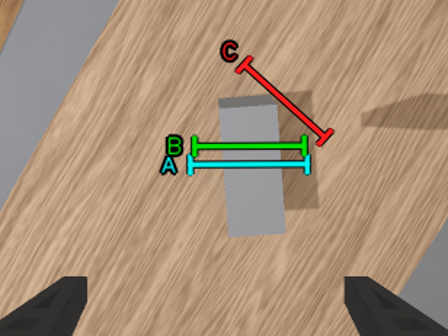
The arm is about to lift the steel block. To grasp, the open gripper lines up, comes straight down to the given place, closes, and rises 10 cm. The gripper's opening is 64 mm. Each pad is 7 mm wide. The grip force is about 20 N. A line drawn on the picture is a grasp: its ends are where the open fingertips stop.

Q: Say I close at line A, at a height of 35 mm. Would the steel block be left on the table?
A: No.
